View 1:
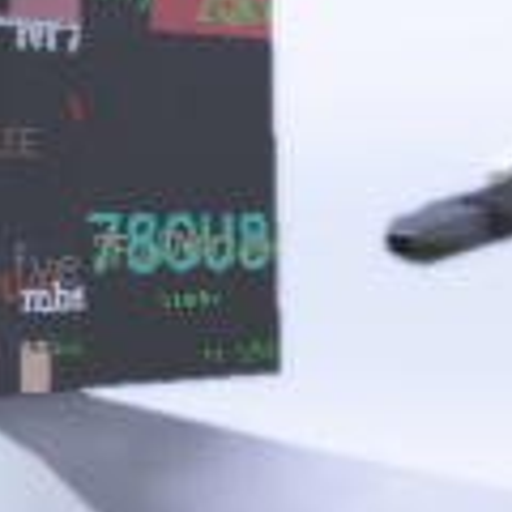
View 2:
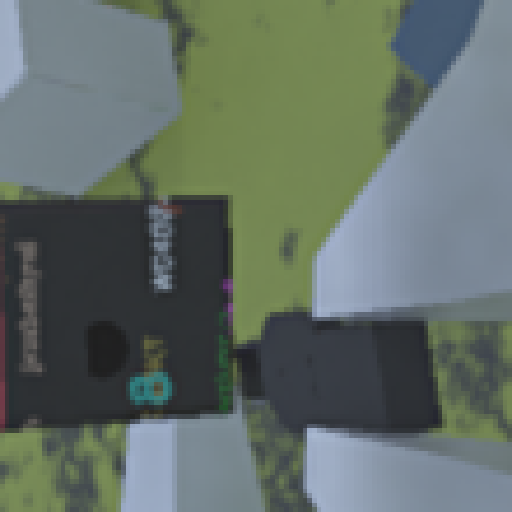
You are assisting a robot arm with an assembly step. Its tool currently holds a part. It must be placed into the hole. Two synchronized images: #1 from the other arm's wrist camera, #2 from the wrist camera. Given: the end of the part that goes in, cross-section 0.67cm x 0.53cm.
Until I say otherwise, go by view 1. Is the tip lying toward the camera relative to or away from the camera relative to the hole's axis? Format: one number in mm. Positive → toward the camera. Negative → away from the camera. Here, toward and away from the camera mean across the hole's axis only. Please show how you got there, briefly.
View 1: tip at x=397, y=242, hole at x=216, y=179
View 2: tip at x=246, y=370, hole at x=103, y=349
Let g be the gap along the axis, d the offset away from view 1's camera, and s the offset downward in view 1
s ≈ 6.6 mm
In view 1 it looks 18.7 mm out along the axis: 0.7 g - 0.71 d + 0.02 s = 18.7
In view 2 it looks -0.4 mm across the axis (down is positive): -0.97 d - 0.22 s = -0.4
Solving: g = 25.4 mm, d = -1.1 mm
Final answer: 1.1
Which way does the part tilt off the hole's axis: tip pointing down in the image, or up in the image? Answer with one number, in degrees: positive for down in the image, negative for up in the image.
10
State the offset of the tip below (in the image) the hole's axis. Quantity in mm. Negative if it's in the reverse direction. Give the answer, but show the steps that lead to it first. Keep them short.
Tip at x=397, y=242, hole at x=216, y=179
Gap along the axis ≈ 25.4 mm
Pushed straight in, it lands at x=225, y=245
Its miss has a component of 66.8 px down in the image
Scale that way ≈ 10.1 px/mm
Offset = 66.8 / 10.1 = 6.6 mm
Final answer: 6.6
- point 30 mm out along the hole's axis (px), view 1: x=416, y=181
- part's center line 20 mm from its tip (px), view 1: x=501, y=211
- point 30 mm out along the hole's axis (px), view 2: x=209, y=367
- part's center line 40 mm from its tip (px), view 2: x=383, y=376
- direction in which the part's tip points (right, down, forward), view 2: [-0.23, -0.01, 0.97]
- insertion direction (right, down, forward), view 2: [-0.39, -0.07, 0.92]
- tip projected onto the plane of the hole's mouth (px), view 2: x=153, y=355
